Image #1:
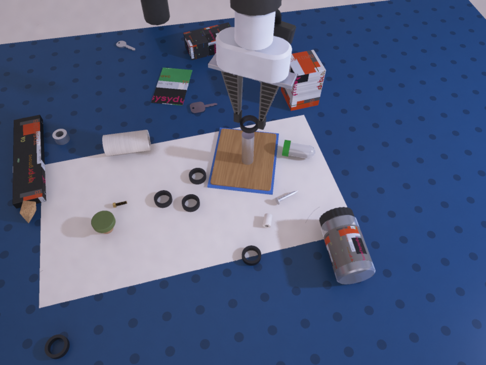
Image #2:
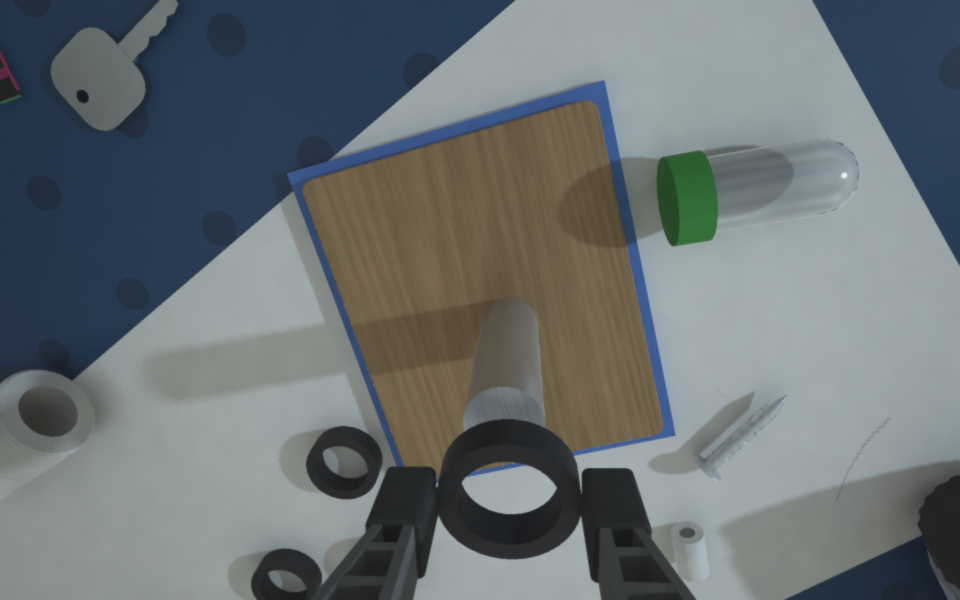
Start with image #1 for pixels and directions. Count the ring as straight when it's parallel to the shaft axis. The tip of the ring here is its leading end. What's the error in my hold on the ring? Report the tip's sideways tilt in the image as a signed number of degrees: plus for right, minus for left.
2°
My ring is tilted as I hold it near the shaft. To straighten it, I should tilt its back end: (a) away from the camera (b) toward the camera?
a
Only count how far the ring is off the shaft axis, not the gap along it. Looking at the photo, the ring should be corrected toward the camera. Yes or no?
No
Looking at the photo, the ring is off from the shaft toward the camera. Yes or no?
Yes
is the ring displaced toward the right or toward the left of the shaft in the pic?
toward the right
